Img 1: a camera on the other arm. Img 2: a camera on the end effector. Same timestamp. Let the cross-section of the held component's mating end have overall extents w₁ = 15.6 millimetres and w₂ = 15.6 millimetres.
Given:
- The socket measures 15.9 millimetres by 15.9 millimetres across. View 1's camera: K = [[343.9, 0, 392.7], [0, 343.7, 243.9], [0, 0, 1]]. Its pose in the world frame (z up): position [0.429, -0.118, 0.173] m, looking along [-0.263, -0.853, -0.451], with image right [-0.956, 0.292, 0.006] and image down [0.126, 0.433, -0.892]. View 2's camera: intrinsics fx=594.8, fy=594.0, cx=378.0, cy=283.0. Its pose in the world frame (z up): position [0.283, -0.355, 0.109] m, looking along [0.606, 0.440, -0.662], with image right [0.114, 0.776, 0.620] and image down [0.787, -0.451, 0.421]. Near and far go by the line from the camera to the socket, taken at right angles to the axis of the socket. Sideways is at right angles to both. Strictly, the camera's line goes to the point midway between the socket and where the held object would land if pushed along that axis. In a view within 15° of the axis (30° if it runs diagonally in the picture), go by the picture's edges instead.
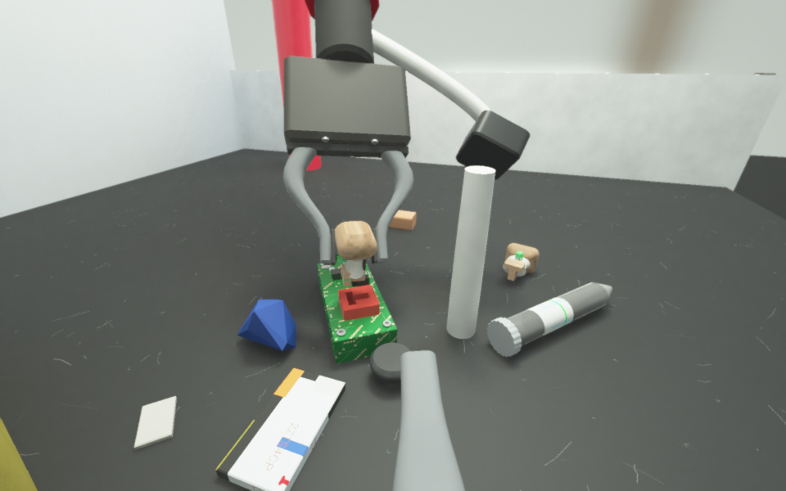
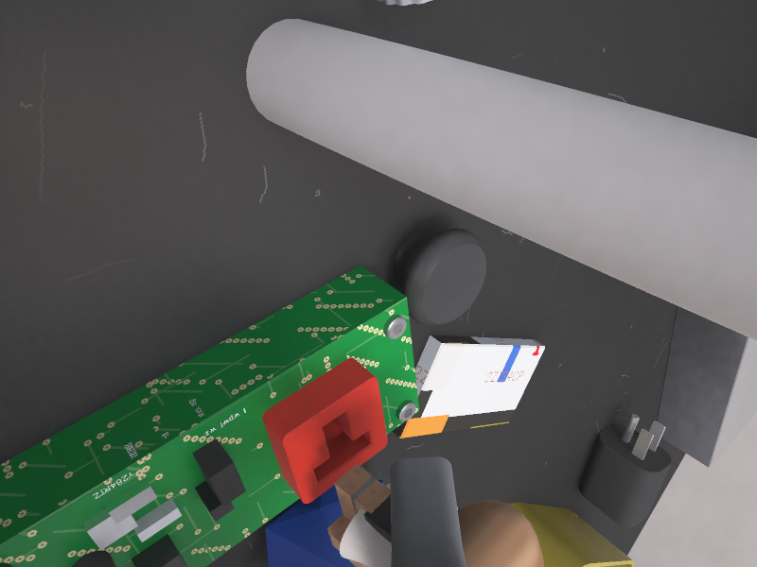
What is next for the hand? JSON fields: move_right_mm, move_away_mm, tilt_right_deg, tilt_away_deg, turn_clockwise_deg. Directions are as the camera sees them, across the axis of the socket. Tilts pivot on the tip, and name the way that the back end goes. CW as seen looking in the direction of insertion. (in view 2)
{"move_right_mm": 6.3, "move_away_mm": 0.0, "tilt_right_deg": -7, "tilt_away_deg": 2, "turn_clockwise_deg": -1}
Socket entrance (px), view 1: (358, 296)
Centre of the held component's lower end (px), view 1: (353, 278)
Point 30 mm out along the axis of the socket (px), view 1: (356, 259)
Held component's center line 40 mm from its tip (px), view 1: (355, 230)
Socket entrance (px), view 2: (340, 442)
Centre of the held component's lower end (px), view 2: (350, 496)
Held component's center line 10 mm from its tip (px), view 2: (383, 522)
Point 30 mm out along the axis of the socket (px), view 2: (429, 534)
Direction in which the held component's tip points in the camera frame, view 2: [-0.70, -0.31, 0.64]
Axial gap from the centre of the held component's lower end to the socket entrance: 11.5 mm
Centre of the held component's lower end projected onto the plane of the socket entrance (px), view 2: (320, 462)
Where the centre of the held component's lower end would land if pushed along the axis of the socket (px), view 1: (354, 292)
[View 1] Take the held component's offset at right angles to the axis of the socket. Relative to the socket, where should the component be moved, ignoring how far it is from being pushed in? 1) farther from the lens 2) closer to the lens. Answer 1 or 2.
2
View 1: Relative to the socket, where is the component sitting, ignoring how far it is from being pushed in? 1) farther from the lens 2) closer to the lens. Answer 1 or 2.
1
